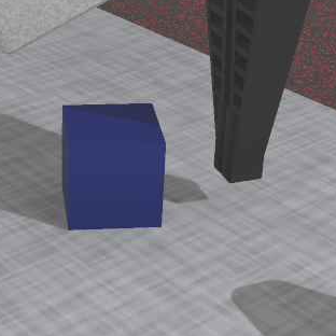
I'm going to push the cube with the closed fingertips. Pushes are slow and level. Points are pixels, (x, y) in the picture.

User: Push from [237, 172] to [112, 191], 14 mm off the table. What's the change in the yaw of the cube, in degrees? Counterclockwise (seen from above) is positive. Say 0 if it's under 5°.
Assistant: -31
